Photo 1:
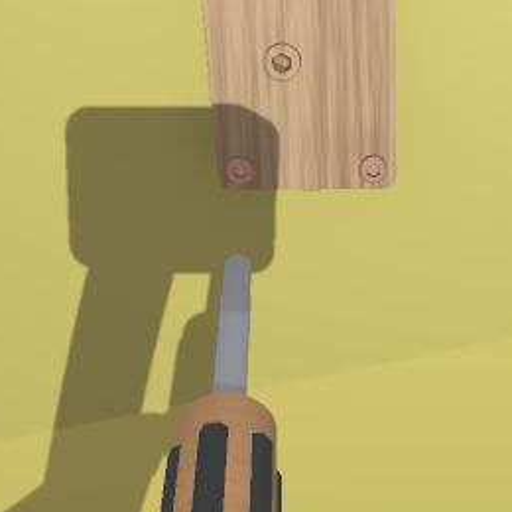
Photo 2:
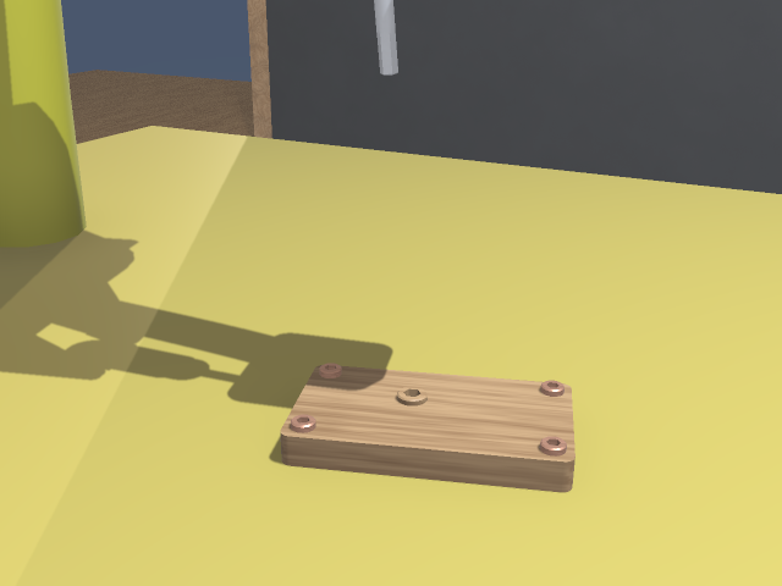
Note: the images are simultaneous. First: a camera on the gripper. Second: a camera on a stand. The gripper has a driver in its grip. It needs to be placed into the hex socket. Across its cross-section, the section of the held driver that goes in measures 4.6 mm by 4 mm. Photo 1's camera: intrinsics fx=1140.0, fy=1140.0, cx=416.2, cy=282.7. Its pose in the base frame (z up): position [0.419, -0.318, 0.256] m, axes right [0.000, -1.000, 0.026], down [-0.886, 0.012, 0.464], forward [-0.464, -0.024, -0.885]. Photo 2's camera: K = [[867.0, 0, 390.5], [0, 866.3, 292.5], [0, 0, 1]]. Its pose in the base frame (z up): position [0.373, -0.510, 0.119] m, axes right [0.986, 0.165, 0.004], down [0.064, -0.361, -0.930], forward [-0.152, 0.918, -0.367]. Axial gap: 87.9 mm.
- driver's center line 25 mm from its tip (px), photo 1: (232, 353)

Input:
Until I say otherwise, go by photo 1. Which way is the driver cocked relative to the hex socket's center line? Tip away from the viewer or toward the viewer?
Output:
toward
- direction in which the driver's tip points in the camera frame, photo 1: [-0.10, -0.52, 0.85]

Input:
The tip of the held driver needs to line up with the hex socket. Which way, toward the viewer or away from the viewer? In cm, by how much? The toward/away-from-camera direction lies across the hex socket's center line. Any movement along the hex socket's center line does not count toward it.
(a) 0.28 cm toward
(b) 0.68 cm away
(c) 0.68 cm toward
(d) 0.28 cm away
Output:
c

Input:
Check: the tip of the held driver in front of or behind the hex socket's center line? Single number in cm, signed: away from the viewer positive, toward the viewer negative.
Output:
+0.68

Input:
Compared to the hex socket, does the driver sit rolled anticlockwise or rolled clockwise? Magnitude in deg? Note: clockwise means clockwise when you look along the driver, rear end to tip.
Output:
0 deg

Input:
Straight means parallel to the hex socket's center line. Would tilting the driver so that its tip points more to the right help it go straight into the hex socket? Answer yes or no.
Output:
yes

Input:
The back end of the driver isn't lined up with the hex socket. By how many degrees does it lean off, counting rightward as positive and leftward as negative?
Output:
+5°
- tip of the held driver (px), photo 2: (389, 73)
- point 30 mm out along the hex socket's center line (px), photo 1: (270, 106)
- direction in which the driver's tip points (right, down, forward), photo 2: [0.08, 0.90, 0.42]
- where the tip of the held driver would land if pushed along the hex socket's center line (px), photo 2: (388, 390)
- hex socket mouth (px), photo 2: (412, 392)
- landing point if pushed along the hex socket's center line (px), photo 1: (281, 93)
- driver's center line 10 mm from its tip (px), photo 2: (386, 31)
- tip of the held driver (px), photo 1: (238, 264)
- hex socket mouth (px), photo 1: (281, 63)

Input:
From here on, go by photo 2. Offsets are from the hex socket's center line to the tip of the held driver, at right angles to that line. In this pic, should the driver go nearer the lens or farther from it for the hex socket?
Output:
Nearer
